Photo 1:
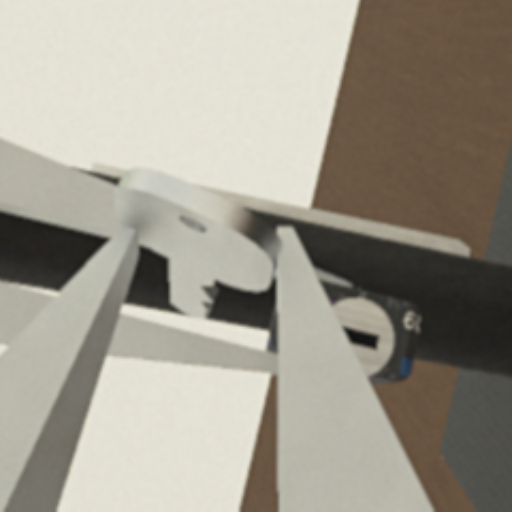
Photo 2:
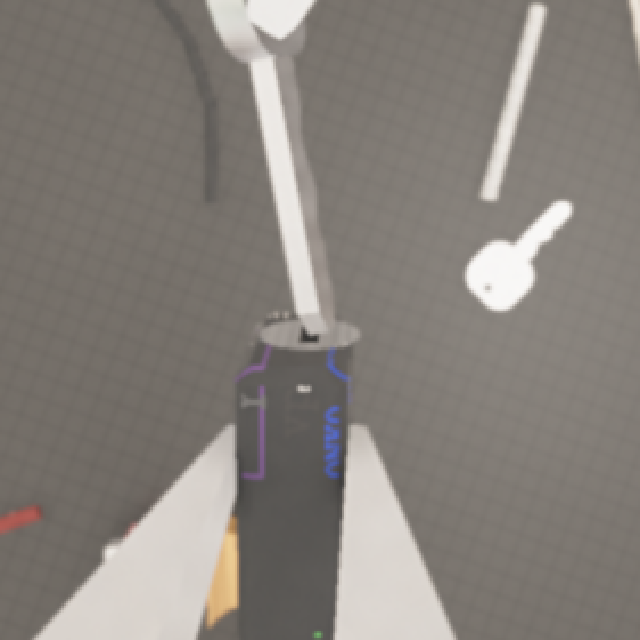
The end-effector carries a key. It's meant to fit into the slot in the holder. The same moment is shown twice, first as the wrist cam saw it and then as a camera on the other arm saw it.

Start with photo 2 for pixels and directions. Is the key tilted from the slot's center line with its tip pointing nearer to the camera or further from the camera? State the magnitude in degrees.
Nearer, 1.5°
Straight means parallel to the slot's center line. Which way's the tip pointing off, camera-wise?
Toward the camera.
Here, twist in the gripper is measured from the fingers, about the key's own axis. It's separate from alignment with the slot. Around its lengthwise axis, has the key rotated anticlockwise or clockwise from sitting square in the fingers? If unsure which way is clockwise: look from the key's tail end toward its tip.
Clockwise
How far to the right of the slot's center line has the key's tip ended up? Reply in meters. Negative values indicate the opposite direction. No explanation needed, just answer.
+0.001
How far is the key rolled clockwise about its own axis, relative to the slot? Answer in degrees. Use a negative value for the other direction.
+10.4
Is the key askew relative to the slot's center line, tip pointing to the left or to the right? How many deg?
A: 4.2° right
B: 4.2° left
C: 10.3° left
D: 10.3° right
D
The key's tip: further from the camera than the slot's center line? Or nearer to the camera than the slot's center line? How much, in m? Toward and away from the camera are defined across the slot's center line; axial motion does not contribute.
Nearer, 0.029 m
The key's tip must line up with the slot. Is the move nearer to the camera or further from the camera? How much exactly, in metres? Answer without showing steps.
Further, 0.029 m
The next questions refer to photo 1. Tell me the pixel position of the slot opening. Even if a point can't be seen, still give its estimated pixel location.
[356, 337]
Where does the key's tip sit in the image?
[193, 310]
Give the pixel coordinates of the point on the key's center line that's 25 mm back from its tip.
[195, 266]
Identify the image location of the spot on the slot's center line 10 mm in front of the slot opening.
[362, 333]
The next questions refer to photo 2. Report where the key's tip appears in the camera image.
[322, 330]
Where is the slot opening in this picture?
[309, 334]
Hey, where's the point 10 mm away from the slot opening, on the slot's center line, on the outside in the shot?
[309, 261]
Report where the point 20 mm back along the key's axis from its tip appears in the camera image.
[287, 144]
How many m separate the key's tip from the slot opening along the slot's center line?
0.009 m
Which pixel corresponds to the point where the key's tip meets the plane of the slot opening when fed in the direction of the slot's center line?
[322, 414]
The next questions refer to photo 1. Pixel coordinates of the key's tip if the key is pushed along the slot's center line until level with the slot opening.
[196, 314]
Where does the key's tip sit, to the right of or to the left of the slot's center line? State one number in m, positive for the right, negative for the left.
-0.029
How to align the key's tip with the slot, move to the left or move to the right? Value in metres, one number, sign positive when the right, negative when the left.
+0.029
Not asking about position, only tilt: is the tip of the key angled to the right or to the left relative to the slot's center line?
Left
